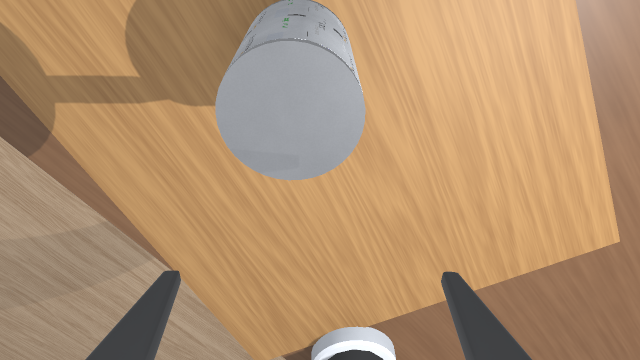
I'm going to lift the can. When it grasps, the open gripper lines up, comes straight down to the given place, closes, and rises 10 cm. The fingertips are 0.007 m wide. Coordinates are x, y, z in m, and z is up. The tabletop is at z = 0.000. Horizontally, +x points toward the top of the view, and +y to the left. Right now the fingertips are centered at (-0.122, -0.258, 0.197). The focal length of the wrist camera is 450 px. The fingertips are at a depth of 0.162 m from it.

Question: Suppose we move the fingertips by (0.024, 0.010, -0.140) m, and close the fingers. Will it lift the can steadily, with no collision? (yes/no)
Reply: yes
